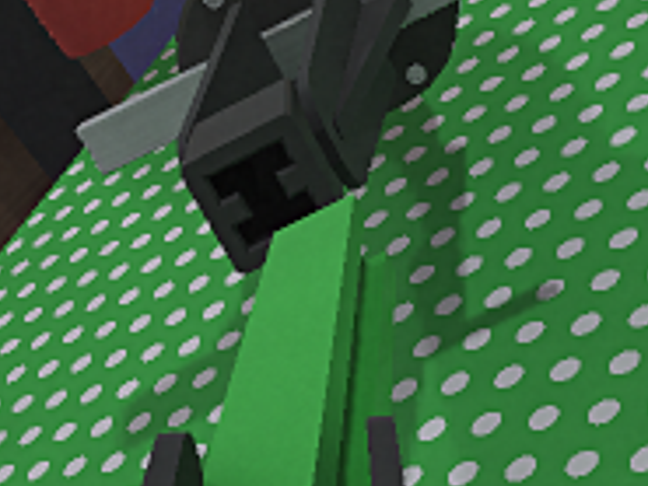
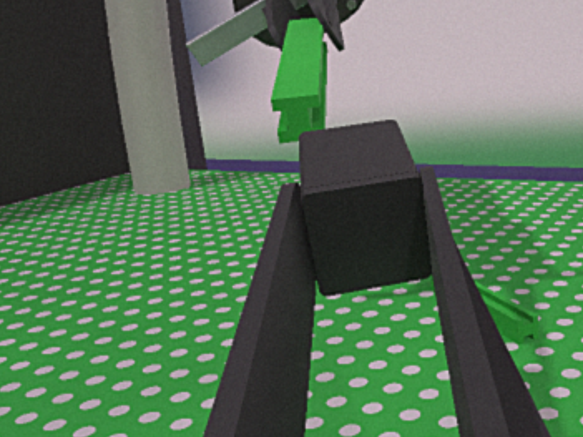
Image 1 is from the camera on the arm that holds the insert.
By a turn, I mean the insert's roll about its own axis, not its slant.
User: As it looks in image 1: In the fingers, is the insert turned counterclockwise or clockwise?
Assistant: counterclockwise
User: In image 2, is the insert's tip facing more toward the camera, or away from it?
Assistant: toward
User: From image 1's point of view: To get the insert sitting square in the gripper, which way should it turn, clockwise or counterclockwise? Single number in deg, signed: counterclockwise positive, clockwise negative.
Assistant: -24
